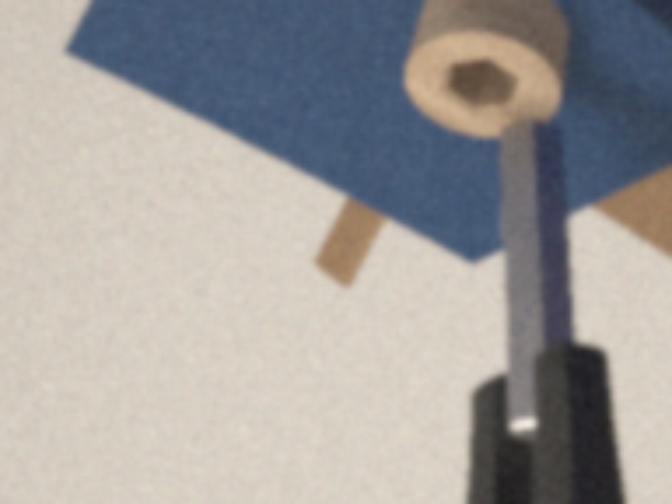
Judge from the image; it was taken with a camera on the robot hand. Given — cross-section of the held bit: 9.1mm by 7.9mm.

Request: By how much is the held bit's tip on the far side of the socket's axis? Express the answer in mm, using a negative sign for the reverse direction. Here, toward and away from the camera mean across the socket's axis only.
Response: 4.4
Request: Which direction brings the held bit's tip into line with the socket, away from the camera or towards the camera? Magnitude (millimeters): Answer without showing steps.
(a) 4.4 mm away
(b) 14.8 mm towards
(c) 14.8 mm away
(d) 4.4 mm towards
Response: d
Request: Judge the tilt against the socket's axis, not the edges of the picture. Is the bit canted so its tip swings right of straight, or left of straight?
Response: Left
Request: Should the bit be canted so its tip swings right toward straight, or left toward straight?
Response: Right
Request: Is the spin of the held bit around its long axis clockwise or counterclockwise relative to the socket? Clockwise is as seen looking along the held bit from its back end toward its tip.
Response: counterclockwise
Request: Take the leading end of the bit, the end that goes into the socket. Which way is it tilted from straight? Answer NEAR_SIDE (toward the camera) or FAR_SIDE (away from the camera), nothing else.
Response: NEAR_SIDE
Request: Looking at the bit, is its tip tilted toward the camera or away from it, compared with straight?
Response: toward
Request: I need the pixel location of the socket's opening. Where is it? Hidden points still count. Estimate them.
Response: (481, 87)
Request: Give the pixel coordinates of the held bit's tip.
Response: (530, 134)
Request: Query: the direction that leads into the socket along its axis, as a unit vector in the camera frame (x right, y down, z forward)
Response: [0.18, -0.92, 0.34]
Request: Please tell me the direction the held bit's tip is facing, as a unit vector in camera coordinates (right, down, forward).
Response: [0.00, -0.97, 0.25]
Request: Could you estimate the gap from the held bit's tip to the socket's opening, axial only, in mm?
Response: 2.7 mm
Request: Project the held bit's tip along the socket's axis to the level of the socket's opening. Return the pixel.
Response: (532, 119)
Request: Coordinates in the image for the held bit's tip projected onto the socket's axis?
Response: (478, 102)
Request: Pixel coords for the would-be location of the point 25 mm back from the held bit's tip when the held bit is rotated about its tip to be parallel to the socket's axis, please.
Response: (502, 297)
